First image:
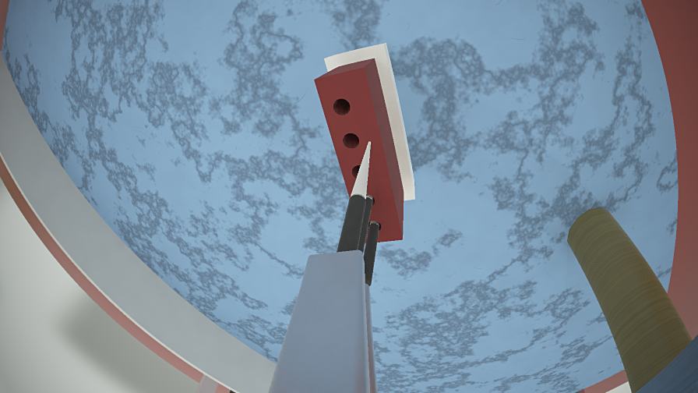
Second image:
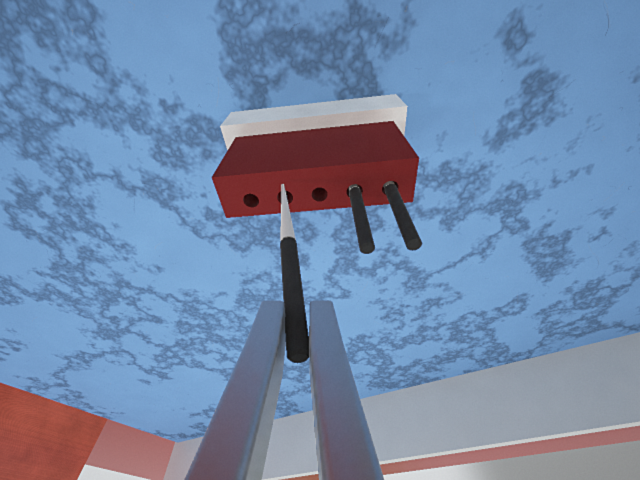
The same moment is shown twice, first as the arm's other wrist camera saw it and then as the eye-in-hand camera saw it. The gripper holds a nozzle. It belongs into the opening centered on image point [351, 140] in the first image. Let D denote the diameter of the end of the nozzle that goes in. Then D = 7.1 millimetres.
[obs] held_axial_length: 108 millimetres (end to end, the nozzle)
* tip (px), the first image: (369, 142)
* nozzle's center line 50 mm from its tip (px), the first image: (358, 196)
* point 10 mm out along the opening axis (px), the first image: (348, 147)
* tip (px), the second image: (282, 184)
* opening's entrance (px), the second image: (285, 197)
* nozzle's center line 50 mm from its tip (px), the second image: (287, 238)
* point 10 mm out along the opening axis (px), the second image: (283, 206)
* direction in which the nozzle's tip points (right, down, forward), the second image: [-0.13, -0.64, 0.76]
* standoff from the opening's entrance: 0.57 cm
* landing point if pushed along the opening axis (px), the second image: (283, 180)
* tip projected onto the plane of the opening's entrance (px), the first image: (370, 139)
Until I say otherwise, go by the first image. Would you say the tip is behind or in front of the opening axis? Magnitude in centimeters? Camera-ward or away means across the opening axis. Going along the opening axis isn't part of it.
in front, 0.57 cm
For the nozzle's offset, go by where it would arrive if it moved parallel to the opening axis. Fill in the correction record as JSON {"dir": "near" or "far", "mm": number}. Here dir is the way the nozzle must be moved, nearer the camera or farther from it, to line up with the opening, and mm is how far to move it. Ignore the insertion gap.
{"dir": "far", "mm": 5.7}
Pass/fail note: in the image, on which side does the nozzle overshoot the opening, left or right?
Right
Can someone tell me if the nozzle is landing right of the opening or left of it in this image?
It's landing right of it.
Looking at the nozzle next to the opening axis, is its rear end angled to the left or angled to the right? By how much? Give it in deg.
right, 2.9 degrees
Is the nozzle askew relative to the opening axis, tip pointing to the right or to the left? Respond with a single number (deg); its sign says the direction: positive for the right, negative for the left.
-2.9
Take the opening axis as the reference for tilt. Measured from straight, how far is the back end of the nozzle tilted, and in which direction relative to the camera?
6.8°, away from the camera
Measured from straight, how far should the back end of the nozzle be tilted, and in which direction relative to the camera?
6.8°, toward the camera
